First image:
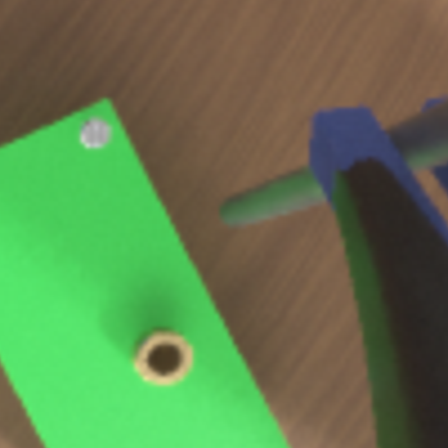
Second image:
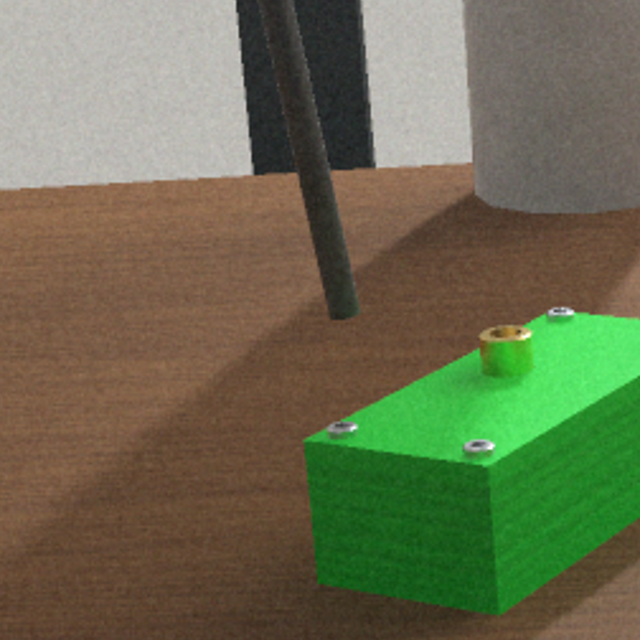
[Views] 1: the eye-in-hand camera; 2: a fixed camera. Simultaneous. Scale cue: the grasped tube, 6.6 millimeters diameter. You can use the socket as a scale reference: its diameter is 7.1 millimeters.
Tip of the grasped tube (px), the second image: (345, 314)
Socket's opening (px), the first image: (164, 359)
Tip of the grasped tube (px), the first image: (236, 210)
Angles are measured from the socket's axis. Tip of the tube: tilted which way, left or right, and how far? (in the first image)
2° to the left
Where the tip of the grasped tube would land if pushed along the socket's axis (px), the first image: (228, 208)
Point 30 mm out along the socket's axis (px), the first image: (188, 388)
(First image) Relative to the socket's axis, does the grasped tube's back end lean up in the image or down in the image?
Up
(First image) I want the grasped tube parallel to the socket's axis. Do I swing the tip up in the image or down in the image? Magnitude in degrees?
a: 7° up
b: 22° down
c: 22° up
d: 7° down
a
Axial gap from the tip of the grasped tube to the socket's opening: 7.9 mm
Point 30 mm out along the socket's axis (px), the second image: (495, 194)
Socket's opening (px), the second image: (505, 332)
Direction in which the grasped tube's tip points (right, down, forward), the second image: [0.18, 0.93, 0.33]
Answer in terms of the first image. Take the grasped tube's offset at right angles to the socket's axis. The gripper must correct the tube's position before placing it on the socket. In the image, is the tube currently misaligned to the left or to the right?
To the right
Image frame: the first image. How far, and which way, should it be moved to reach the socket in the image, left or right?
13.1 mm left
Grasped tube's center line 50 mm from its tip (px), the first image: (307, 185)
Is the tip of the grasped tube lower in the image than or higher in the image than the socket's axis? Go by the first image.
Higher
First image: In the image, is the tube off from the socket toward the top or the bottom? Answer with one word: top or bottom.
top
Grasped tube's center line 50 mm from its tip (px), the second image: (293, 83)
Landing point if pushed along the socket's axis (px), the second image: (348, 350)
